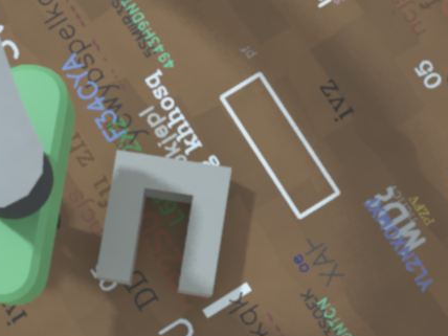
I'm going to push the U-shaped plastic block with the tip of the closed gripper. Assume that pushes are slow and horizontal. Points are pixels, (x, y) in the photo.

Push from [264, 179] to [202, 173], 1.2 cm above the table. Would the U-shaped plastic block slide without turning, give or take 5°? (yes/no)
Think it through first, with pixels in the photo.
In the photo, it goes mostly left.
The center of mass is at [165, 217].
The push's line passes above the center of mass.
Pushing left, above the center of mass, turns it counterclockwise.
Answer: no
